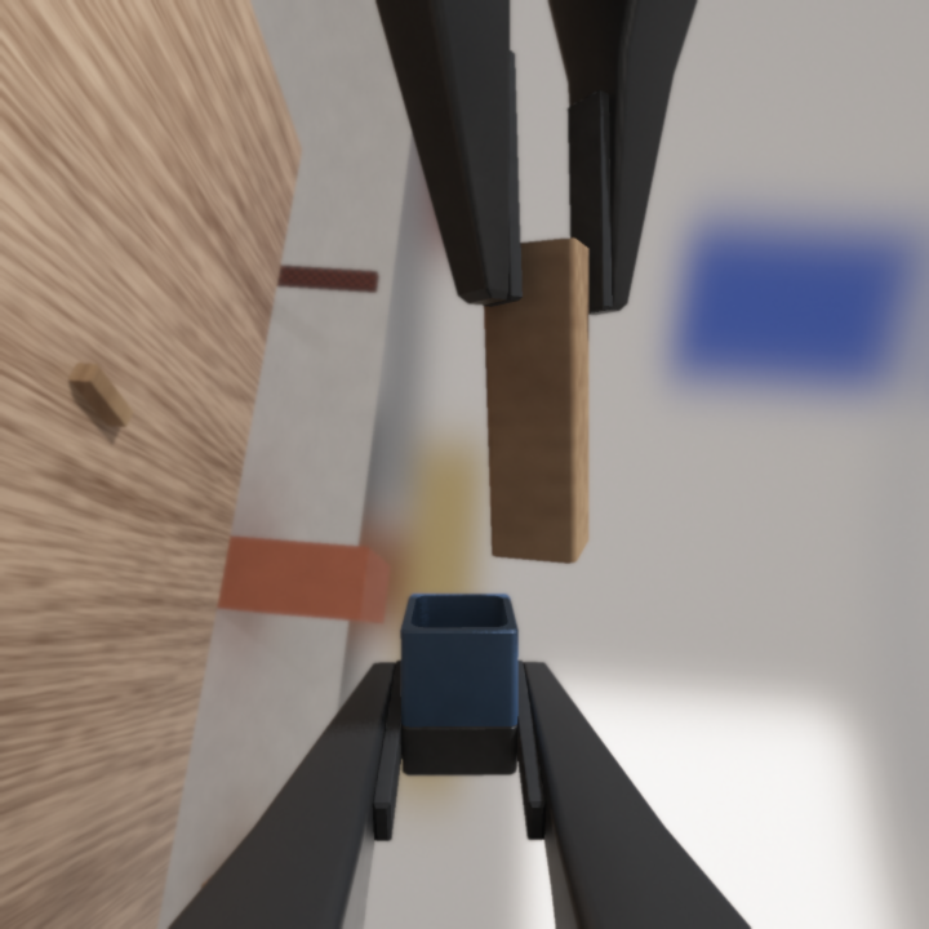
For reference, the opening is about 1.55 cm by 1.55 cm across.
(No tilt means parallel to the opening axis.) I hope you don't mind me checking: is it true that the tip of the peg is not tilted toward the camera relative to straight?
Yes
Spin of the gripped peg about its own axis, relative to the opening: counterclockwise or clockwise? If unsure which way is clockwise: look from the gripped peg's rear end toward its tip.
Clockwise
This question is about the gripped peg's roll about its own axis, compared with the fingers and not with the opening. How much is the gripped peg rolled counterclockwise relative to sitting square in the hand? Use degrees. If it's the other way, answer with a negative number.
30.2
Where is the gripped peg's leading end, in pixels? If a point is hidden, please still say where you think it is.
(541, 546)
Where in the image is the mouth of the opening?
(459, 610)
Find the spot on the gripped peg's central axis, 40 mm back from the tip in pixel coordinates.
(537, 298)
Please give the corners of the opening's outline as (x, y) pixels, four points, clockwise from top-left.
(416, 595), (502, 595), (509, 627), (409, 627)
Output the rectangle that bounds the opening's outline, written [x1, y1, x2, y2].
[409, 595, 509, 627]
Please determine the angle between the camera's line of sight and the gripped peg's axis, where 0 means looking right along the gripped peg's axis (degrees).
71.2 degrees
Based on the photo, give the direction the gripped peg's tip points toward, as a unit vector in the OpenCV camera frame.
[0.04, 0.98, 0.19]
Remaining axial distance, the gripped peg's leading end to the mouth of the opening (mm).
11.0 mm
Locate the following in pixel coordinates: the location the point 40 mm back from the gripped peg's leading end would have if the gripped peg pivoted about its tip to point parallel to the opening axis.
(545, 300)
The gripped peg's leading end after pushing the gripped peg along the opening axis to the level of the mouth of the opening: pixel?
(540, 610)
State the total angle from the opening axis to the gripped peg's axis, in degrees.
5.2 degrees
